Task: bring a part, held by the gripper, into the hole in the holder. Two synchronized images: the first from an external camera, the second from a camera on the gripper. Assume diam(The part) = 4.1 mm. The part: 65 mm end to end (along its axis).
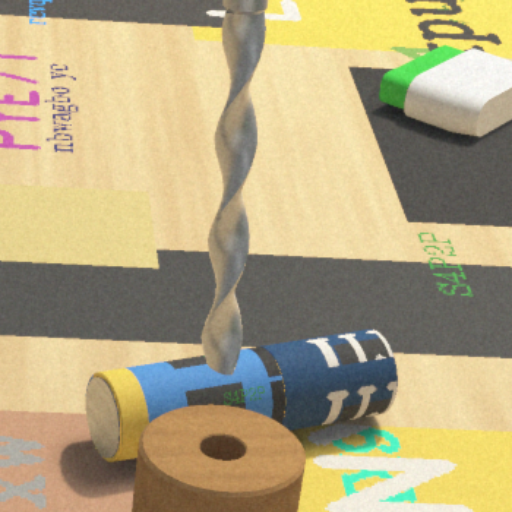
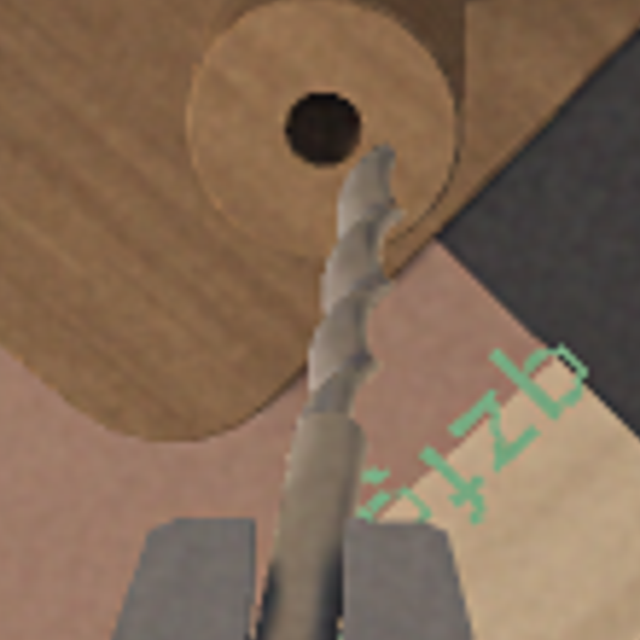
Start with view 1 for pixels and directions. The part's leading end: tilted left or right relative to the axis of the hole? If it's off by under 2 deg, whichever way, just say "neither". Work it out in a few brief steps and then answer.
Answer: Leading end at [219, 367]
30 mm back along its center line: [240, 74]
If it were straight, that would be at [255, 85]
The difference has a component of 16.3 px left
At about 10.83 px/mm, that's 16.3 / 10.83 = 1.5 mm
Its tail end leans asin(1.5 / 30) = 3° that way, so its leading end points right
=> Right
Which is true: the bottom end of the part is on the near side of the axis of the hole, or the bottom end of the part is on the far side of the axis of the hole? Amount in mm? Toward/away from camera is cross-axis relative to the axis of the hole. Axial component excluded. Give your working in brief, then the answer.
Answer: View 1: leading end at [219, 367], hole at [222, 446]
View 2: leading end at [377, 172], hole at [324, 129]
Let g be the gap along the axis, d the offset away from view 1's camera, and s the offset to the right in view 1
s ≈ -1.3 mm
In view 1 it looks 7.9 mm out along the axis: 0.85 g + 0.53 d = 7.9
In view 2 it looks 3.6 mm across the axis (right is positive): -0.73 d - 0.69 s = 3.6
Solving: g = 11.6 mm, d = -3.7 mm
=> 3.7 mm to the near side
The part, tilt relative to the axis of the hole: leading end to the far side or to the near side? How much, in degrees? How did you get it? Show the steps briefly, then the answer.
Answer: Leading end at [219, 367]
30 mm back along its center line: [240, 74]
If it were straight, that would be at [255, 85]
The difference has a component of 10.8 px to the far side
At about 4.07 px/mm, that's 10.8 / 4.07 = 2.7 mm
Its tail end leans asin(2.7 / 30) = 5° that way, so its leading end points to the near side
=> 5 deg to the near side
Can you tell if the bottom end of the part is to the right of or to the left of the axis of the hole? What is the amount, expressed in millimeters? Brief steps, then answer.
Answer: Leading end at [219, 367], hole at [222, 446]
Gap along the axis ≈ 11.6 mm
Pushed straight in, it lands at [207, 463]
Its miss has a component of 12.8 px left
Scale that way ≈ 9.53 px/mm
Offset = 12.8 / 9.53 = 1.3 mm
=> 1.3 mm left
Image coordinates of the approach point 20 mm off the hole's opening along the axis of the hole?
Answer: [244, 278]
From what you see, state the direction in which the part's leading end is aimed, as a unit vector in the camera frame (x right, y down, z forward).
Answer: [-0.04, 0.87, 0.49]
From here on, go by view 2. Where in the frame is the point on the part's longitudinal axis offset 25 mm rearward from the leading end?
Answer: [346, 351]
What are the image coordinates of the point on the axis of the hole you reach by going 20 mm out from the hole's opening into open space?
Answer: [311, 232]
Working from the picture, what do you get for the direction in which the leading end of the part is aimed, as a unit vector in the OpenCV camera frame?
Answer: [0.00, -0.53, 0.85]
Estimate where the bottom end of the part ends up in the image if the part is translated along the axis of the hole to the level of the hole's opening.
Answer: [382, 115]
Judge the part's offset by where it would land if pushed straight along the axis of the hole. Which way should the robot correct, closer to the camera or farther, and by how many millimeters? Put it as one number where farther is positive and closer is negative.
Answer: +1.5 mm
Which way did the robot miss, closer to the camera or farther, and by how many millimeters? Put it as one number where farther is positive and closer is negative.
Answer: -1.5 mm
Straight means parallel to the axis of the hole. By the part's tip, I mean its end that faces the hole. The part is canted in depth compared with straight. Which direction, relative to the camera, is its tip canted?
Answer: Toward the camera
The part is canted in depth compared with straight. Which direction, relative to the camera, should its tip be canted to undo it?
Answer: Away from the camera
